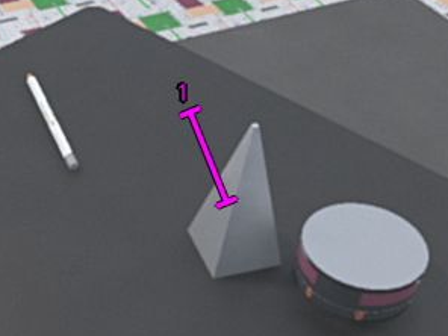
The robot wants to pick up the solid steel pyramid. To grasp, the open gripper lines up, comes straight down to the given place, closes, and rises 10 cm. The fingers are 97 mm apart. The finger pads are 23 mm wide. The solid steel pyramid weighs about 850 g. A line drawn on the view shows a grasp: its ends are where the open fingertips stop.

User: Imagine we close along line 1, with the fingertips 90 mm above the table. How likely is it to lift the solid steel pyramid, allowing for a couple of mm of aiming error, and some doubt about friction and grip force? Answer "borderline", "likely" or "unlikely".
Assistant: unlikely
